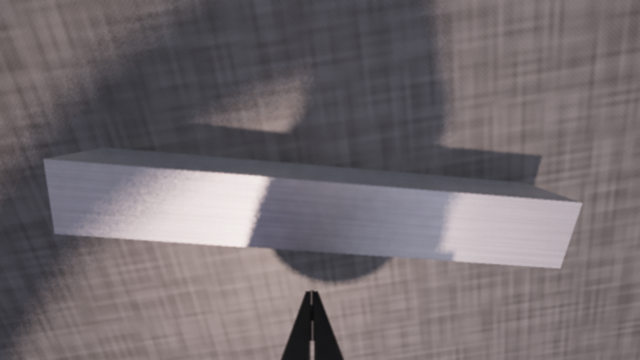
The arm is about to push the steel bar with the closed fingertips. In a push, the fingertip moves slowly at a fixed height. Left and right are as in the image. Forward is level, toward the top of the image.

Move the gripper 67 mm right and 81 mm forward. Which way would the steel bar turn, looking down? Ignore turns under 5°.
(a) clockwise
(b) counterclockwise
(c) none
b

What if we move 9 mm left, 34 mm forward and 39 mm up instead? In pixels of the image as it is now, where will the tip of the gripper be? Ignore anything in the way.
[285, 282]
